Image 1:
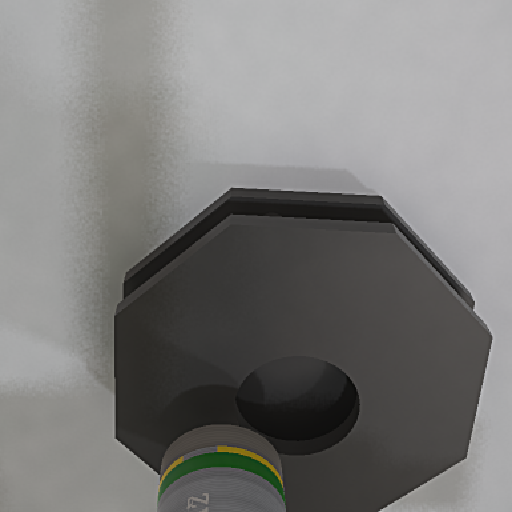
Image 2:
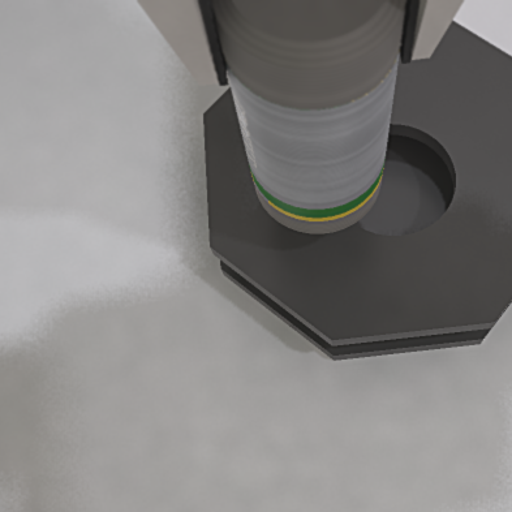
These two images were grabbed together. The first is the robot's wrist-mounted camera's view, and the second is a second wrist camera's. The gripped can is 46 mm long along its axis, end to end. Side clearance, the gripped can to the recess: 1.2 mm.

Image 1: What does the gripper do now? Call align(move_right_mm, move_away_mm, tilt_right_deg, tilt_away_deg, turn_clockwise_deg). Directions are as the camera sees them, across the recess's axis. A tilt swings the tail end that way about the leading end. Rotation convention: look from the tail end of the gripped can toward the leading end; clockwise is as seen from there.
align(14.8, -3.3, -1, -1, 0)
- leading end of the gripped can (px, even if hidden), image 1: (221, 462)
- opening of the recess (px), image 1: (297, 407)
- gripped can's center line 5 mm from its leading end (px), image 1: (221, 485)
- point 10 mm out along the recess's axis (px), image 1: (301, 447)
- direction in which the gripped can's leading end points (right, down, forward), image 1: [0.00, -0.36, 0.93]
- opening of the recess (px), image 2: (392, 178)
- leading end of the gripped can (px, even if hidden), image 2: (318, 181)
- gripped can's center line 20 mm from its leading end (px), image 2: (315, 113)
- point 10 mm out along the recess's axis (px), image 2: (395, 149)
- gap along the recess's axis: 9.8 mm
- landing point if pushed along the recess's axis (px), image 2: (320, 207)
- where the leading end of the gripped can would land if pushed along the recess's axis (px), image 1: (222, 421)
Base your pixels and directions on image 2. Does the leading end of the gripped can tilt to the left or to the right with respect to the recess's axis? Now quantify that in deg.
left, 2°
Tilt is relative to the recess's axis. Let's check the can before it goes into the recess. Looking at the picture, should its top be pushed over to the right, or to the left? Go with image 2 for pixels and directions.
Left
